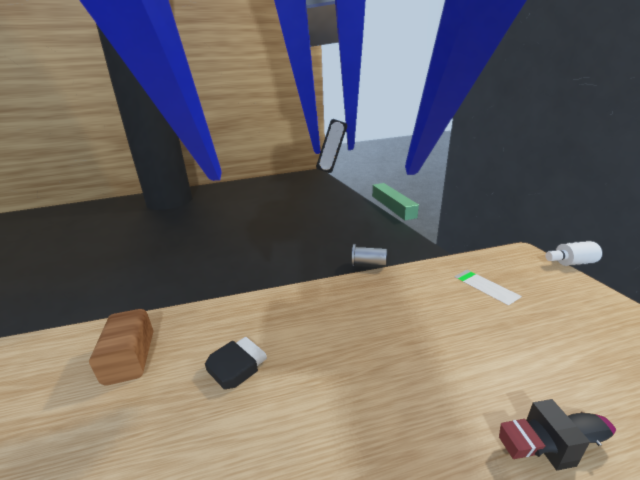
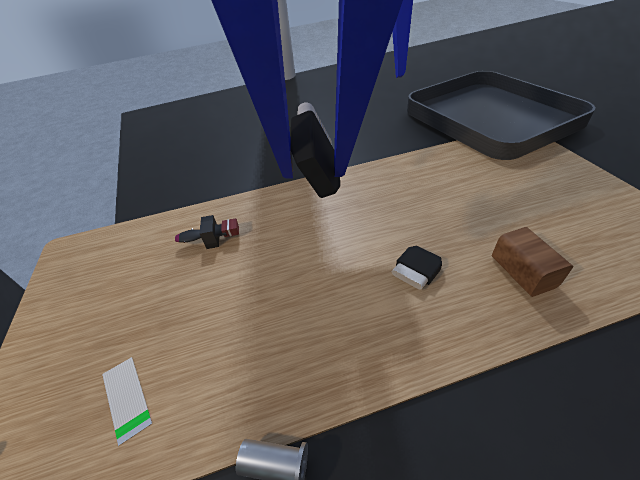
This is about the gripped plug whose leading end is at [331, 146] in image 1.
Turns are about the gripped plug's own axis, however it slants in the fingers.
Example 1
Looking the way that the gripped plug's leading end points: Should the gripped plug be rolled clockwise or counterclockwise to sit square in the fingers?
clockwise
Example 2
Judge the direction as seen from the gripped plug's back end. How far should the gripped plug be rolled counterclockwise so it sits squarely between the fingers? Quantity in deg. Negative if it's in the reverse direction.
-24
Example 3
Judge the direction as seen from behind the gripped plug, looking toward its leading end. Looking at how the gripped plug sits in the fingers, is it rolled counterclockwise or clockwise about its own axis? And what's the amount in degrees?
counterclockwise, 24°
